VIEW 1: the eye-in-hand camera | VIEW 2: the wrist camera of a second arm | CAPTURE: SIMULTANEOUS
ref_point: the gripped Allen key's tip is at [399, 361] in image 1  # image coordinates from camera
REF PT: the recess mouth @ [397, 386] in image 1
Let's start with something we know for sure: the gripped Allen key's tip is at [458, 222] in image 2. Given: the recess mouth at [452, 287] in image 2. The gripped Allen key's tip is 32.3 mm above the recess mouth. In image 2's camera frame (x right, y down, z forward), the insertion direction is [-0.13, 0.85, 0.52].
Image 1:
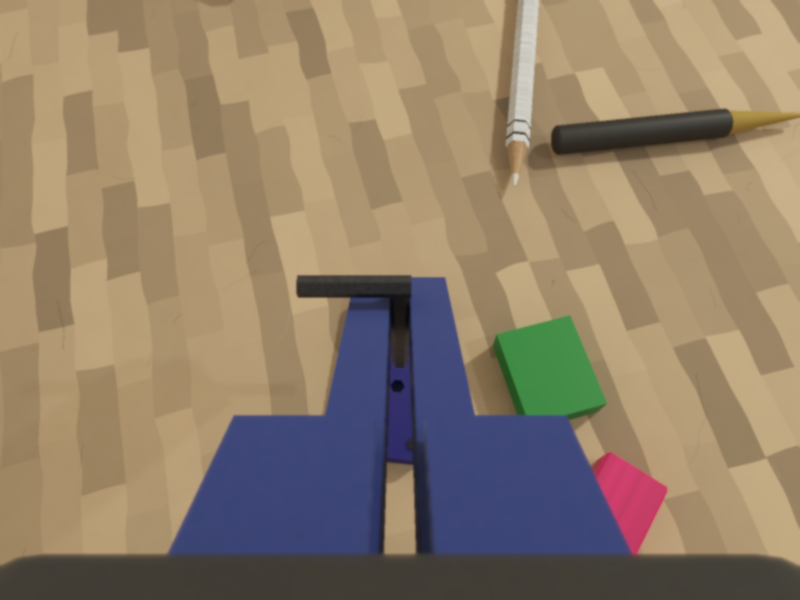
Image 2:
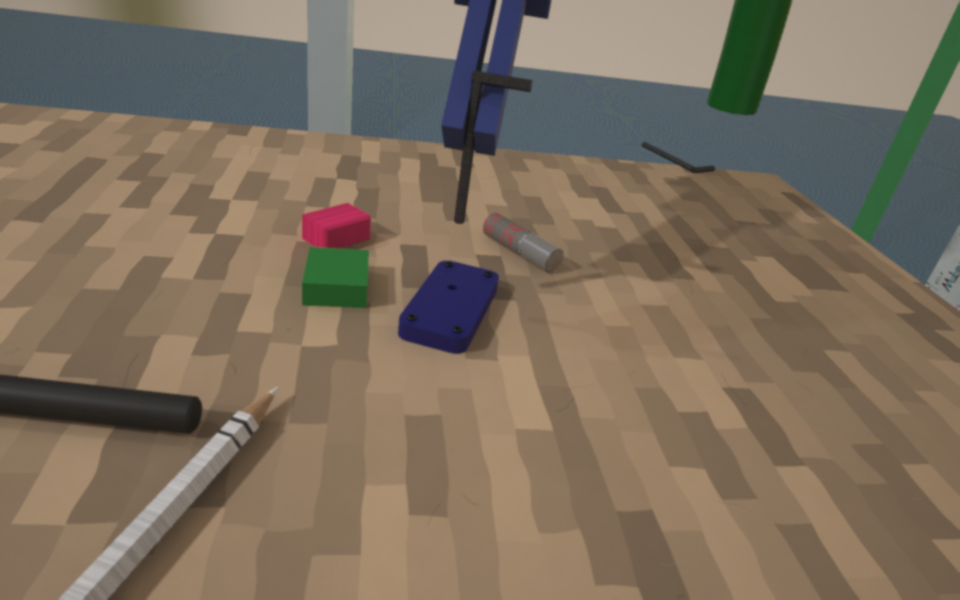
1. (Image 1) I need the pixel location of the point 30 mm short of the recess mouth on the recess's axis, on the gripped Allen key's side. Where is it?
[396, 357]
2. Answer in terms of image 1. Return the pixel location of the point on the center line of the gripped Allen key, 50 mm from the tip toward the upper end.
[399, 306]
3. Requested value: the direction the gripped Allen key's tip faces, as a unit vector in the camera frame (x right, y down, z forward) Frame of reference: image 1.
[0.00, 0.35, 0.94]
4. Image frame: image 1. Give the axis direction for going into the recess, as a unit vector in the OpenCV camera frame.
[0.00, 0.42, 0.91]
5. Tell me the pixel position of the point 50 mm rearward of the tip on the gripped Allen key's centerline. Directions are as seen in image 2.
[473, 108]
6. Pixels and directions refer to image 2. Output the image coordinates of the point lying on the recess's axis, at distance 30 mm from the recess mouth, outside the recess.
[459, 229]
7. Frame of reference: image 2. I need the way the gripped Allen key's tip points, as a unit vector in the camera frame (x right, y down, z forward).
[-0.14, 0.88, 0.45]
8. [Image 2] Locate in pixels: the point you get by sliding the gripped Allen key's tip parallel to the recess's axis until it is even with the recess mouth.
[451, 284]
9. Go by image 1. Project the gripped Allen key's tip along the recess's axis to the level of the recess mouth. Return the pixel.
[400, 391]
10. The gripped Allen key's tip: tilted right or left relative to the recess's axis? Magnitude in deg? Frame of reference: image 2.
0°
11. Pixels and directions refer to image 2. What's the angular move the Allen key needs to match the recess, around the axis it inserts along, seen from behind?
7 degrees clockwise
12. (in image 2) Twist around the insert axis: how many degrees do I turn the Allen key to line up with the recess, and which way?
7°, clockwise
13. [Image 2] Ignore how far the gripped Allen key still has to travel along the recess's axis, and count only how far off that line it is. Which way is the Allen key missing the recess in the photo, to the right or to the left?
It's missing it to the left.
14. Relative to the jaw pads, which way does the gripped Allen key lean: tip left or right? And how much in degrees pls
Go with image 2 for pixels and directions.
0°
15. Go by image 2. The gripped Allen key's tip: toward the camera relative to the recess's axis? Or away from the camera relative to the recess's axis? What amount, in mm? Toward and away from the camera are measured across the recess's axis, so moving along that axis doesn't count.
Away, 2.2 mm
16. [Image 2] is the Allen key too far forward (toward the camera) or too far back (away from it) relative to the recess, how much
too far back, 2.2 mm
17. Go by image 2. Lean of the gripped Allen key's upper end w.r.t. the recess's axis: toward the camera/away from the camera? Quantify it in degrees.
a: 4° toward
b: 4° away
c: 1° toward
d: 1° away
b
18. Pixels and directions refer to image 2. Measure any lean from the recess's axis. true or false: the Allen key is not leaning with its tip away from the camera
true
